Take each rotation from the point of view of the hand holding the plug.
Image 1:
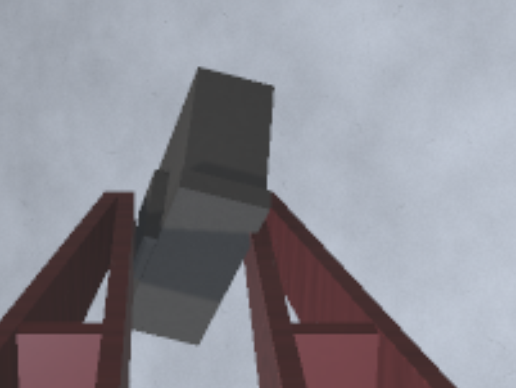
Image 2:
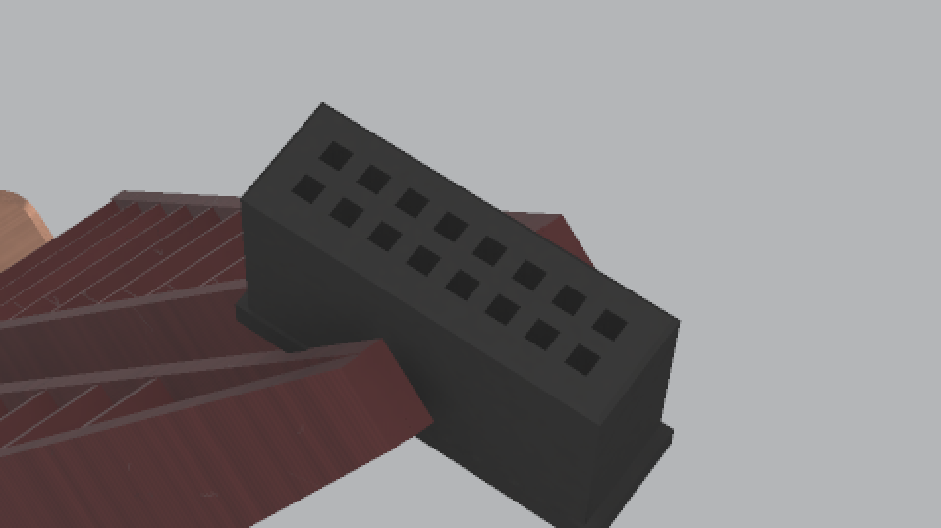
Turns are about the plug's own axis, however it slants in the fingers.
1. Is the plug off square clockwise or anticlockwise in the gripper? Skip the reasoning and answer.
Clockwise

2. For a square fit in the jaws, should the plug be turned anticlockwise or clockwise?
Anticlockwise
